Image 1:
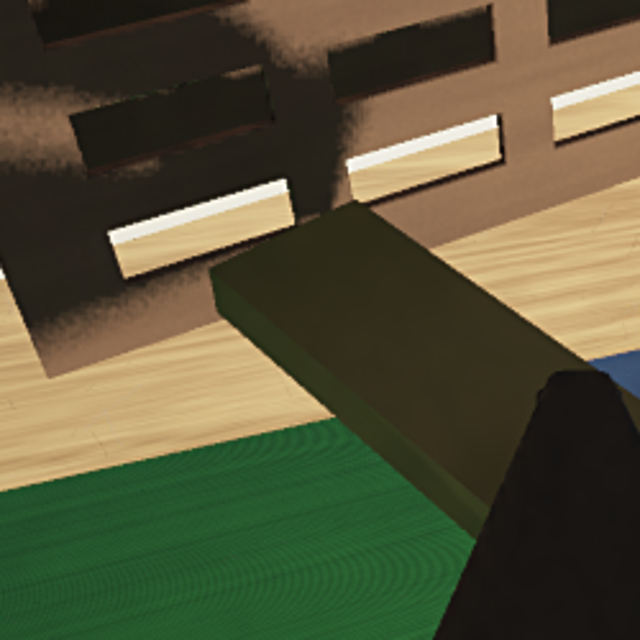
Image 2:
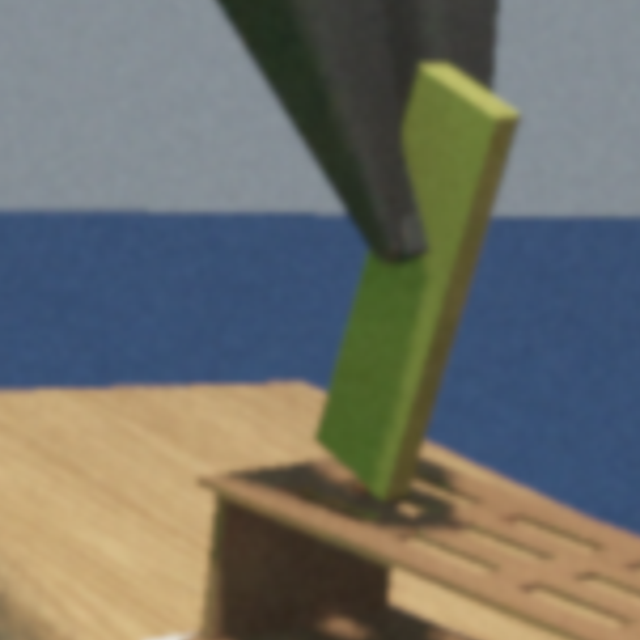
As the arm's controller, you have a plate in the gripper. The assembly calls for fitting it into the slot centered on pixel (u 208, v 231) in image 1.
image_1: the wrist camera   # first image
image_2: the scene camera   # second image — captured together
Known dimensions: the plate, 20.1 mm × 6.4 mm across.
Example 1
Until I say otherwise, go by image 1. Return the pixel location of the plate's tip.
[287, 253]
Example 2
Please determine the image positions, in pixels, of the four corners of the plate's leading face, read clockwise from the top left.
[207, 267], [354, 197], [358, 240], [215, 311]
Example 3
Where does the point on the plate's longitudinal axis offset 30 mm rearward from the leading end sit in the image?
[455, 385]
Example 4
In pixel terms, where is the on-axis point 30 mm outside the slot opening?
[285, 375]
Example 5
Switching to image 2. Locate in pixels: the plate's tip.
[359, 468]
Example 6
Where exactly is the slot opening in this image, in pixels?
[329, 503]
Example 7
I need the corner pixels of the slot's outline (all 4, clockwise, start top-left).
[275, 489], [302, 484], [385, 518], [357, 522]
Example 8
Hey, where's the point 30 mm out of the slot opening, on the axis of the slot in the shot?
[347, 343]
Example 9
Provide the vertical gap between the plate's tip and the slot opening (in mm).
8.6 mm
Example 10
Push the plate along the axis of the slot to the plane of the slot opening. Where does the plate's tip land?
[354, 514]
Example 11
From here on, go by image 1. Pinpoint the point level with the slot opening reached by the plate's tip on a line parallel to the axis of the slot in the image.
[265, 218]
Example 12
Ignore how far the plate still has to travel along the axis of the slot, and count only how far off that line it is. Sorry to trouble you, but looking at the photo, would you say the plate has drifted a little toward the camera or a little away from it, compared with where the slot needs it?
away
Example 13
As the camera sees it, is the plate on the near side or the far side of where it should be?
the far side
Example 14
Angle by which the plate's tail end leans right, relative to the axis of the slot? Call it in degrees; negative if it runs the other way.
14.7
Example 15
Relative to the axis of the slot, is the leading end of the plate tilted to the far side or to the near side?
near side
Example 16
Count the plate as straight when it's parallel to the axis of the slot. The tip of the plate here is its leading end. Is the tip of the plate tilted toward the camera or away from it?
toward
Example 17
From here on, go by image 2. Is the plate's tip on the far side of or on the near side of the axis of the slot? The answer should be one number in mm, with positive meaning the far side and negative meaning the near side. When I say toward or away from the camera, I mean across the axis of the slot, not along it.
-5.0
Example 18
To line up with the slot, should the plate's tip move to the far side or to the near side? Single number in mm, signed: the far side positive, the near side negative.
5.0
